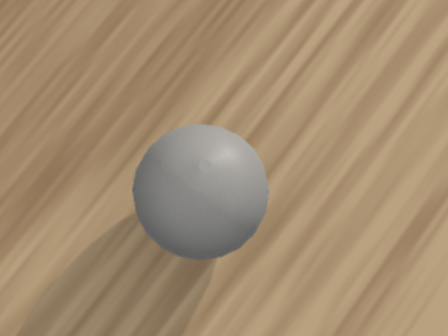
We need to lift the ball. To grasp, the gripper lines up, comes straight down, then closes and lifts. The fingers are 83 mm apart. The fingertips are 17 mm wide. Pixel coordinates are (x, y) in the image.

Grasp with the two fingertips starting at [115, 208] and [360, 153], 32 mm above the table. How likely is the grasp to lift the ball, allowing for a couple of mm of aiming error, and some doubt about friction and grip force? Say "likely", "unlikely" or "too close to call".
too close to call
